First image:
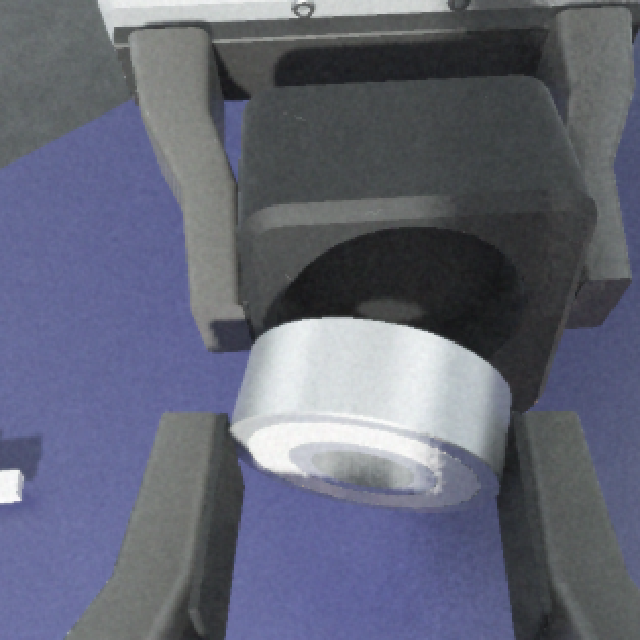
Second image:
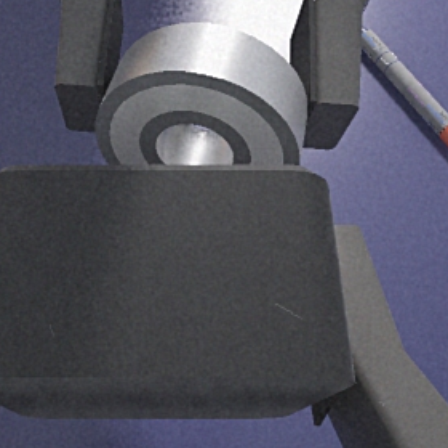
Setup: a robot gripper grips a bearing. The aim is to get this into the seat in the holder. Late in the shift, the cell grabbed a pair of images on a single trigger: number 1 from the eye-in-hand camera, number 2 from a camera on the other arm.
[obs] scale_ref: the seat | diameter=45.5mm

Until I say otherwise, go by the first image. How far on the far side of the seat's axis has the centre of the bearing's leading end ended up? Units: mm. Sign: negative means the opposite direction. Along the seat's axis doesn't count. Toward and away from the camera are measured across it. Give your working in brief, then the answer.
The first image: leading end at (378, 385), seat at (402, 320)
The second image: leading end at (194, 152), seat at (166, 221)
Let g be the gap along the axis, d the offset away from the first image's camera, and s the offset to the right in the first image
s ≈ -5.9 mm
In the first image it looks 10.3 mm out along the axis: 0.76 g + 0.65 d + 0.02 s = 10.3
In the second image it looks 14.7 mm out along the axis: 0.92 g - 0.39 d + 0.05 s = 14.7
Solving: g = 15.4 mm, d = -2.0 mm
Answer: -2.0
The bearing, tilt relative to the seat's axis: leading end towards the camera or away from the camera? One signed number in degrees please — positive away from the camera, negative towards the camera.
-10
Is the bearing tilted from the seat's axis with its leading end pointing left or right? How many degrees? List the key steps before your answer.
Leading end at (378, 385)
10 mm back along its center line: (367, 439)
If it were straight, that would be at (383, 434)
The difference has a component of 16.7 px left
At about 6.07 px/mm, that's 16.7 / 6.07 = 2.8 mm
Its back end leans asin(2.8 / 10) = 16° that way, so its leading end points right
Answer: Right, 16°
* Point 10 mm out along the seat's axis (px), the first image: (409, 363)
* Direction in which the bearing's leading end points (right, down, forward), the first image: [0.18, -0.88, 0.44]
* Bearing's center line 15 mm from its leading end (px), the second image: (208, 105)
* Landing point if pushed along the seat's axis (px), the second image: (196, 218)
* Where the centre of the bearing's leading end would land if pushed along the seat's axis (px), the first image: (370, 317)
